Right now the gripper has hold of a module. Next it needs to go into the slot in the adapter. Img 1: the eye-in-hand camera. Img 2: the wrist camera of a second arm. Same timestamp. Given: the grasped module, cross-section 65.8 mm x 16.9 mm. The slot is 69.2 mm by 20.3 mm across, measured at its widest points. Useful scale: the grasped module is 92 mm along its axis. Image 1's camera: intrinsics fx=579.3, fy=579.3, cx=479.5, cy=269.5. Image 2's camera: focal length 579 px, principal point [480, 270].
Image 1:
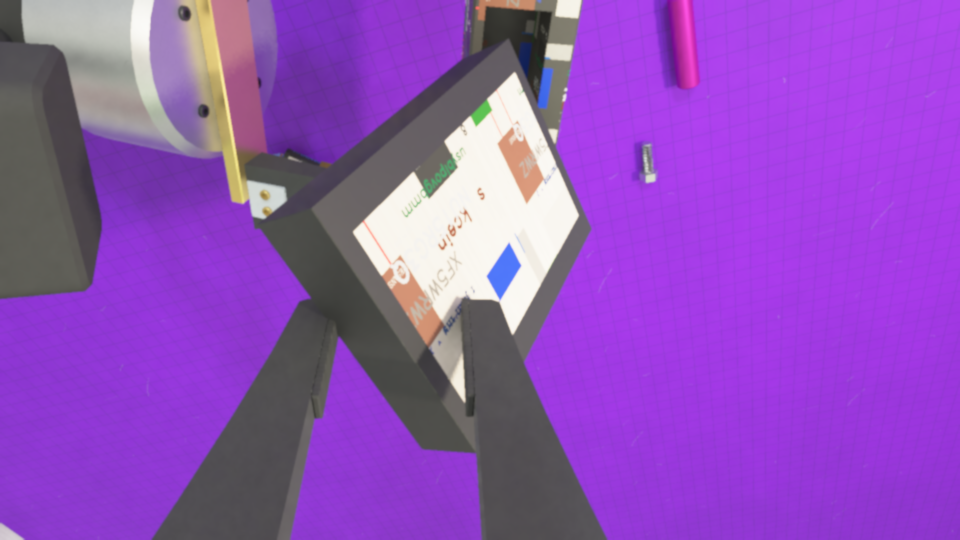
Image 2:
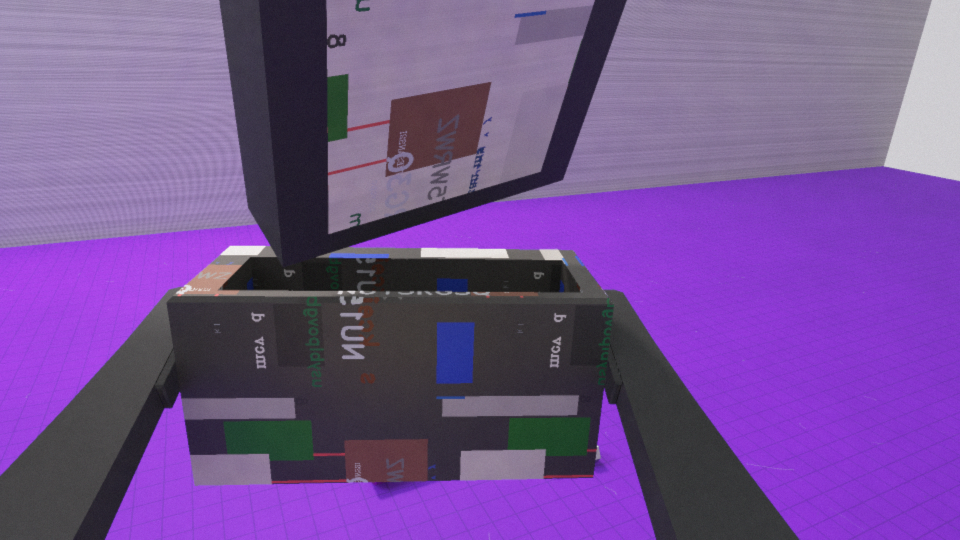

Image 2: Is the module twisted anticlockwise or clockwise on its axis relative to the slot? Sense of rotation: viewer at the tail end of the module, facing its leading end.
Anticlockwise

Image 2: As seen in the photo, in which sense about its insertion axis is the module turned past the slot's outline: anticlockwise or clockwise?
anticlockwise

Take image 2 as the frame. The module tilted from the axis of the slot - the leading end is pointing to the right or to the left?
Left

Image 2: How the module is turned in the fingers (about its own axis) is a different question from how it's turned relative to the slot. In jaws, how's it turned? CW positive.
-33°

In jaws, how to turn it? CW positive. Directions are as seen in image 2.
+33°

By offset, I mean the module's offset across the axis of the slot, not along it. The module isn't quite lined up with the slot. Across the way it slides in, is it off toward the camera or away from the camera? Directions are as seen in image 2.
away

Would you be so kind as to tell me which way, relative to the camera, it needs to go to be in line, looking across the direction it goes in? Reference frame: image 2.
Toward the camera

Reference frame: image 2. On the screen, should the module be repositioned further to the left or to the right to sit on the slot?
It should be repositioned further to the left.

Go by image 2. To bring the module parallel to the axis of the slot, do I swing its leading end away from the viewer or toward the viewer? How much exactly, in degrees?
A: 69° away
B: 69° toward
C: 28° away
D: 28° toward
D

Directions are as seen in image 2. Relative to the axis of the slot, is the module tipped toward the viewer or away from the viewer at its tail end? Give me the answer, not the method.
Toward
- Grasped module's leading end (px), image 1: [530, 147]
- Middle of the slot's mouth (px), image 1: [505, 119]
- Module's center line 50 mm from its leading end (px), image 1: [462, 236]
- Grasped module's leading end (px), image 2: [421, 193]
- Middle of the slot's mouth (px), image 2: [407, 273]
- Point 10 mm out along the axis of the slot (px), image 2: [407, 226]
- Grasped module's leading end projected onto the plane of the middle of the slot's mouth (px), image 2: [421, 263]
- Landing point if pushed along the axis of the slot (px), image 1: [524, 128]

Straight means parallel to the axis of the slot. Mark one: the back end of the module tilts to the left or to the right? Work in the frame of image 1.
left

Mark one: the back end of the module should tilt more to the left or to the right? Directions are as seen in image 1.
right
